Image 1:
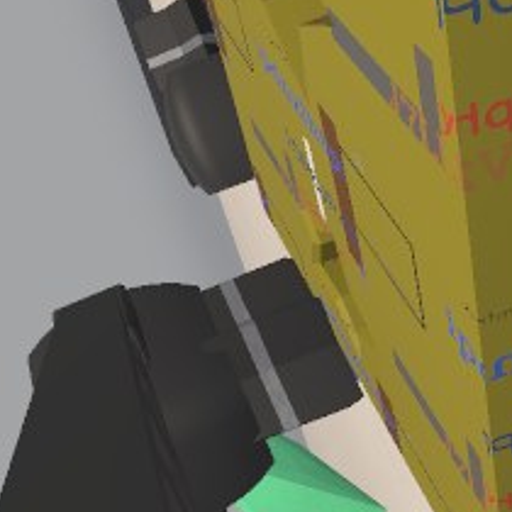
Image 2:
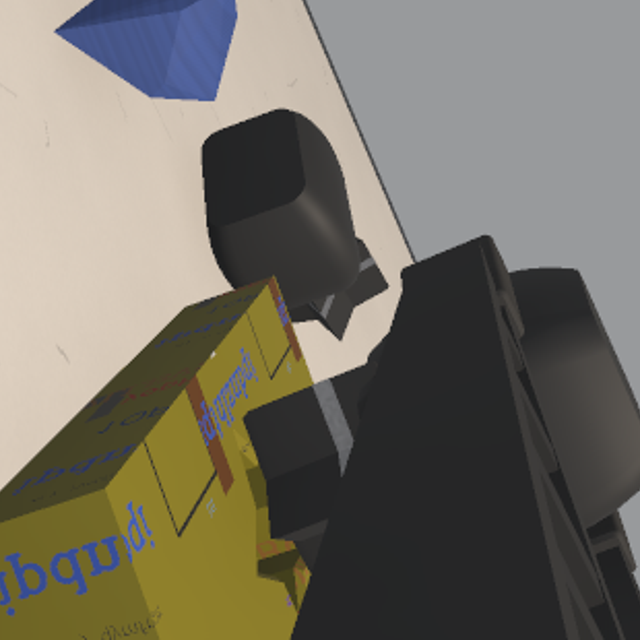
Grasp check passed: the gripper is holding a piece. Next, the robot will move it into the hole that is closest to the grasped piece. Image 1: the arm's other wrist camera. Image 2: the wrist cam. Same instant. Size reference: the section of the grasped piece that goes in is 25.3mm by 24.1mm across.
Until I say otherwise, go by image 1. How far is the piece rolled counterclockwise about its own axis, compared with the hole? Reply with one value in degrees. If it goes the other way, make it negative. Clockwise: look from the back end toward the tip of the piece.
3
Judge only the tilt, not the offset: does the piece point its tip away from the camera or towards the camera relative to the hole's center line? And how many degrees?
3° towards
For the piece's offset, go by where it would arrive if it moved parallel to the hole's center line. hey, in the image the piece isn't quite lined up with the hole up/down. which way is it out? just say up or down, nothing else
down
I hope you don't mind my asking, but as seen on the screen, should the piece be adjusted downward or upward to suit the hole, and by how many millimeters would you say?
Upward, 7 mm
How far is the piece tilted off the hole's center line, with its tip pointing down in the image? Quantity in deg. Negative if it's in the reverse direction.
-2
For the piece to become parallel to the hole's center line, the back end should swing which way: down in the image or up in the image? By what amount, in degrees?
2° up
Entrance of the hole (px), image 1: (334, 279)
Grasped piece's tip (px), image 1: (329, 333)
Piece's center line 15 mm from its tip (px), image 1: (238, 369)
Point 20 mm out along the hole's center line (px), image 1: (211, 322)
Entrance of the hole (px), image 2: (279, 521)
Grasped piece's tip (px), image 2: (285, 491)
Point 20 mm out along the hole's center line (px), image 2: (420, 476)
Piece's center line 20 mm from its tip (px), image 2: (428, 435)
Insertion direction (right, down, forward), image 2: [-0.93, 0.35, 0.13]
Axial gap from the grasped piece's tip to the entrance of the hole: 4 mm
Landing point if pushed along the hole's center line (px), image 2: (258, 500)
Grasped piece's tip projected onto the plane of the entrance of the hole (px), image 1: (353, 325)
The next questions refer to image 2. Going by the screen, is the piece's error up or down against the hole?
The error is up on the screen.
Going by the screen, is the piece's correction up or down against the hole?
The correction is down on the screen.
